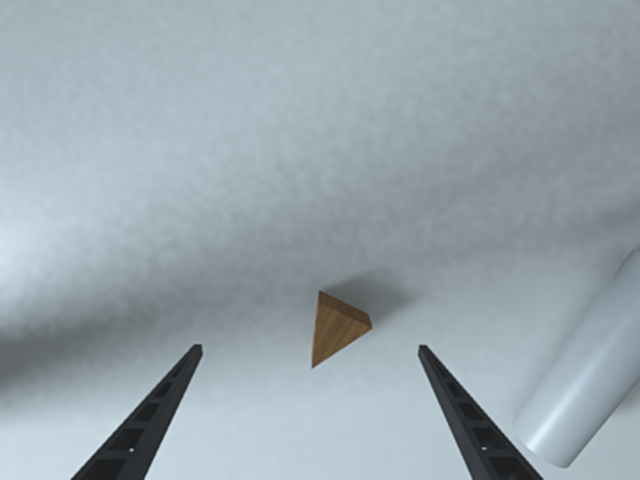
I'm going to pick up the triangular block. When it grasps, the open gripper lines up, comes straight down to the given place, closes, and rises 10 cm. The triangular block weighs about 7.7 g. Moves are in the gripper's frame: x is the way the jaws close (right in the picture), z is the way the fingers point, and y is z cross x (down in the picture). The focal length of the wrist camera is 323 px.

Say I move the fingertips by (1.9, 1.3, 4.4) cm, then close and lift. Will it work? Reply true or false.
true
